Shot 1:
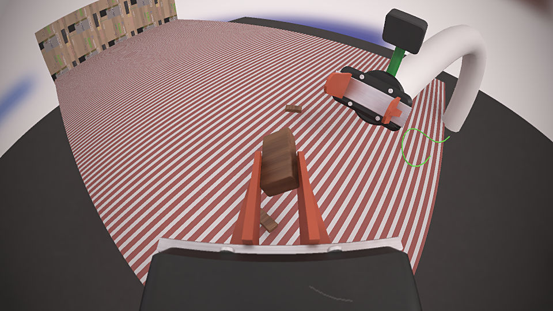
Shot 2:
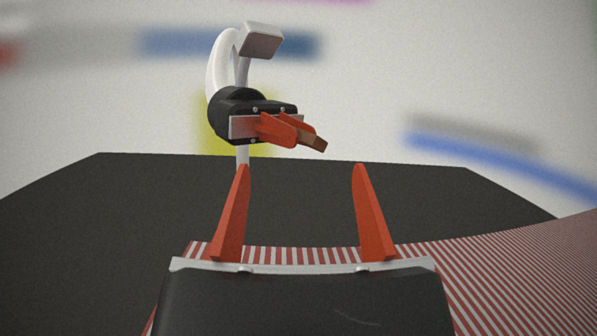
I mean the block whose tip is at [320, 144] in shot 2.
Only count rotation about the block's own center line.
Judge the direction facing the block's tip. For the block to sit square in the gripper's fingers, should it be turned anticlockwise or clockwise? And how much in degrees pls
anticlockwise, 27°
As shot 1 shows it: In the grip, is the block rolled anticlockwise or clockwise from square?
anticlockwise
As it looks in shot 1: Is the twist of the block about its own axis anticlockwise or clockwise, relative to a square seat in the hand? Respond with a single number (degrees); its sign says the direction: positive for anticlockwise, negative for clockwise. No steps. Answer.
27
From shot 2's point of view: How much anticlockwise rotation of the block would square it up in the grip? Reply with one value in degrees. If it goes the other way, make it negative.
27
